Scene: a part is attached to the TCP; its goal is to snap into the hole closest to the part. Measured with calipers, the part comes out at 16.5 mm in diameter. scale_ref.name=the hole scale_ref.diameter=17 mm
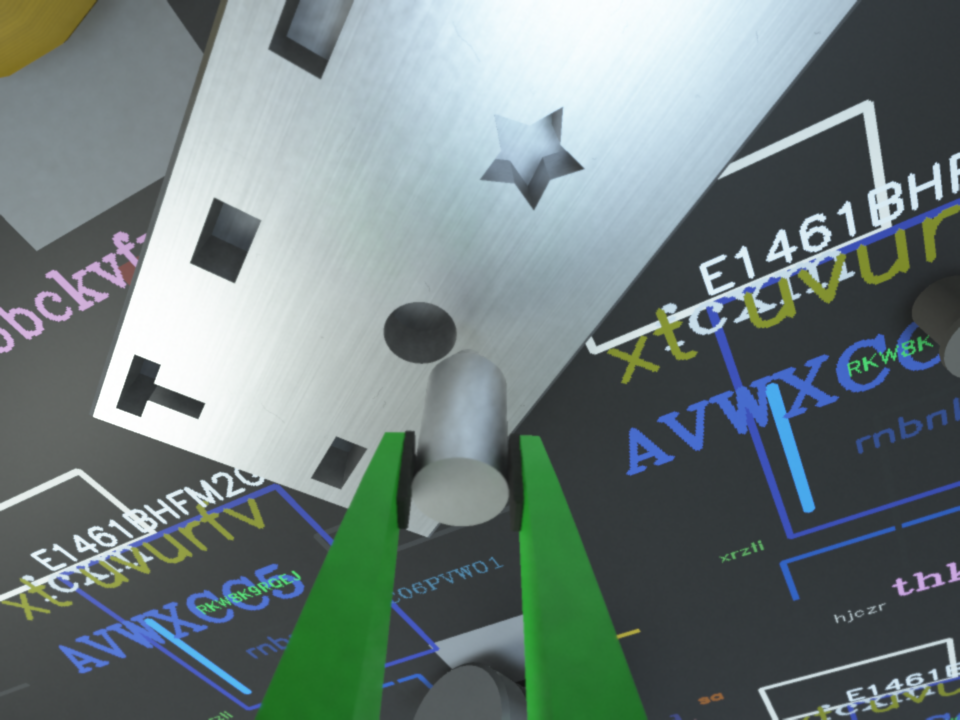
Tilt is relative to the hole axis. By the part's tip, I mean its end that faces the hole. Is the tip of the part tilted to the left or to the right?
The tip is tilted to the right.

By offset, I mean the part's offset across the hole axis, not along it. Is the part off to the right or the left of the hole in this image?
The right

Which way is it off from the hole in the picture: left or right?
Right
